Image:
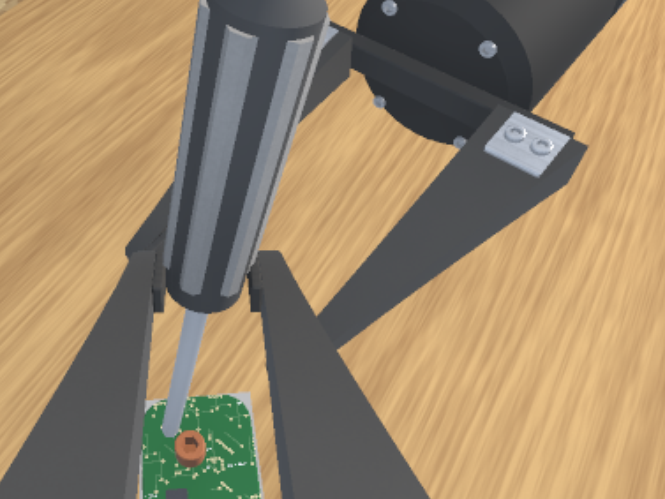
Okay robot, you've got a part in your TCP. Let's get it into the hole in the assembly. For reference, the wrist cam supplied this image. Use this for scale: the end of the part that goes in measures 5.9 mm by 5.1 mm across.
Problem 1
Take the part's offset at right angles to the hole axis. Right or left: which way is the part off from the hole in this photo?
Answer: It's off to the left.
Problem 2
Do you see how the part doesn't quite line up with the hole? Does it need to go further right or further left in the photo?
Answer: It needs to go further right.
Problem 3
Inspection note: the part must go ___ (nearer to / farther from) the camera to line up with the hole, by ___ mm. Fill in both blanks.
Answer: Nearer to, 5 mm
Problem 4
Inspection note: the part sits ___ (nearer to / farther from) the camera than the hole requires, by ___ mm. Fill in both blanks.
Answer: Farther from, 5 mm
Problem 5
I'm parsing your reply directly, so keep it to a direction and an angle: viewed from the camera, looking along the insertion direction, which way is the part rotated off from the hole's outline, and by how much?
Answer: clockwise 9°
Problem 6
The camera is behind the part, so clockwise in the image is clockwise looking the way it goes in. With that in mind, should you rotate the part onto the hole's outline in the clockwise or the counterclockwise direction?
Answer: Rotate it in the counterclockwise direction.
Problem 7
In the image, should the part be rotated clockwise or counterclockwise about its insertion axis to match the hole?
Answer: counterclockwise
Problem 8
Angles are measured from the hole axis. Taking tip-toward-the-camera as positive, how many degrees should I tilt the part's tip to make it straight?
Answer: -4 degrees
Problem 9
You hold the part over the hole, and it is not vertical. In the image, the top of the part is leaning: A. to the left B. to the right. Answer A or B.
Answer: B
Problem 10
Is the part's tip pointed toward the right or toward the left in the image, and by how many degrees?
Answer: Toward the left, 9°
